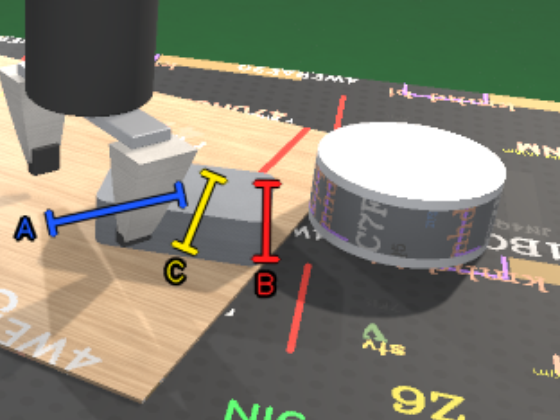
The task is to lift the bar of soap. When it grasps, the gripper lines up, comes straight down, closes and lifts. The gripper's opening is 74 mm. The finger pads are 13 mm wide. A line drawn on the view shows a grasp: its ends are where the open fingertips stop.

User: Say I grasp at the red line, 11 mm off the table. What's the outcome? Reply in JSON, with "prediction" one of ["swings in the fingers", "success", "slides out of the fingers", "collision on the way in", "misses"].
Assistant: {"prediction": "success"}
